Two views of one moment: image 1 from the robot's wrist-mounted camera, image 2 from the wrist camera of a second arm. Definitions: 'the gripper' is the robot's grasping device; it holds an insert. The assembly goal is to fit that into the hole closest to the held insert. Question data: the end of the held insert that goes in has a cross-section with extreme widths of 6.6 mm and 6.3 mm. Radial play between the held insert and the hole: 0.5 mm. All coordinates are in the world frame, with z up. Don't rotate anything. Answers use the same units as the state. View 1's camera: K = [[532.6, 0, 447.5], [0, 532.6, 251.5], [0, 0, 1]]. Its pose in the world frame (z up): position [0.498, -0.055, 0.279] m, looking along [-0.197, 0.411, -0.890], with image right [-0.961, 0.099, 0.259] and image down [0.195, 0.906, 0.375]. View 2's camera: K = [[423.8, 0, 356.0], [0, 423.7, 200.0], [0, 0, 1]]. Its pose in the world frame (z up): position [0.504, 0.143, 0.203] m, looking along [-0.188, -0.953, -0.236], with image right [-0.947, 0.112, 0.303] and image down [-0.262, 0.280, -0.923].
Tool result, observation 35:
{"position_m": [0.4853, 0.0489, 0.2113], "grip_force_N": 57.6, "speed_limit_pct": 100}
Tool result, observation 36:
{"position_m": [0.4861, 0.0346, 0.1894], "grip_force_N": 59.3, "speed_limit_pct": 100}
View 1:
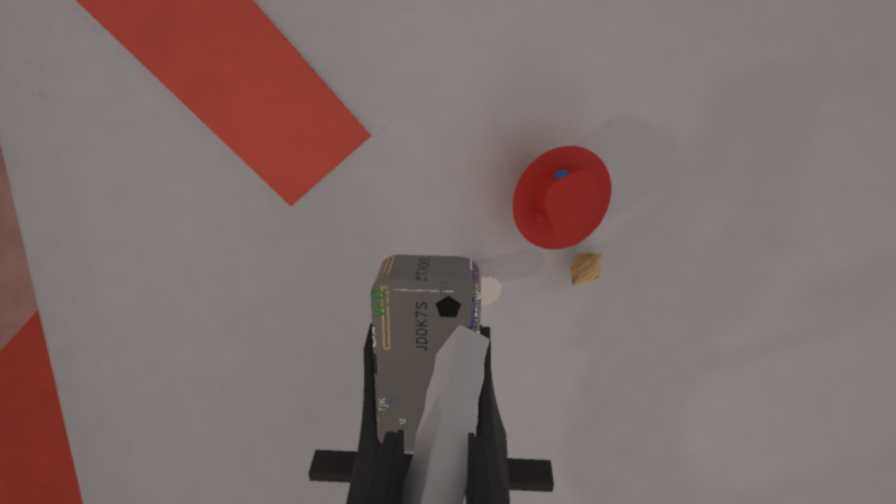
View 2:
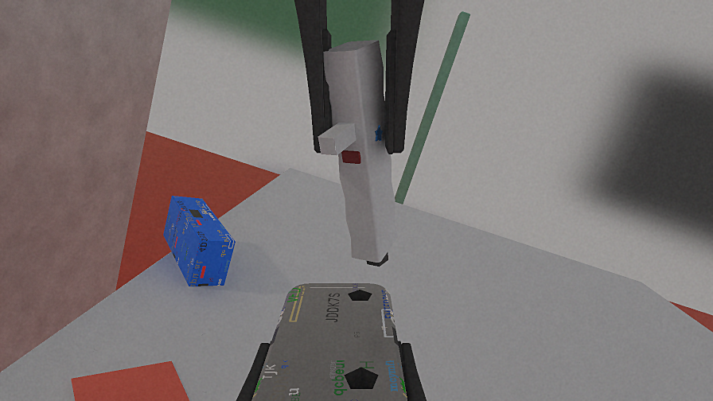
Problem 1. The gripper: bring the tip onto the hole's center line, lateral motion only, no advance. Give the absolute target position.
[0.4908, 0.0327, 0.1879]
